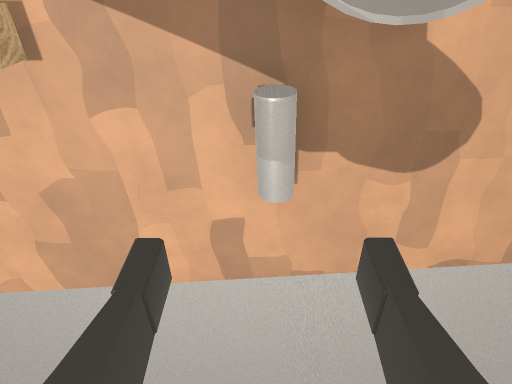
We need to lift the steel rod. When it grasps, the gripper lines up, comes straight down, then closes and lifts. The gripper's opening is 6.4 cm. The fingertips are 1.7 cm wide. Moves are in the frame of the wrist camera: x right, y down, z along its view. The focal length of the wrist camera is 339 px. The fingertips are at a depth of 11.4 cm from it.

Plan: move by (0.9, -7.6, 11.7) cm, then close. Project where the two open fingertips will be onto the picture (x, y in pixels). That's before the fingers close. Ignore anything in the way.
(225, 114) and (319, 113)

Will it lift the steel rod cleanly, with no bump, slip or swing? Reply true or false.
true

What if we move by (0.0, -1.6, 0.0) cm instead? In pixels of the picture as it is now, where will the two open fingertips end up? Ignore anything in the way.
(168, 211) and (359, 210)

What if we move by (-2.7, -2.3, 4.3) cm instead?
(134, 192) and (272, 191)

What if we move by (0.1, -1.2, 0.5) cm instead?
(175, 222) and (357, 221)

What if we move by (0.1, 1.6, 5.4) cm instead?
(199, 270) and (328, 270)
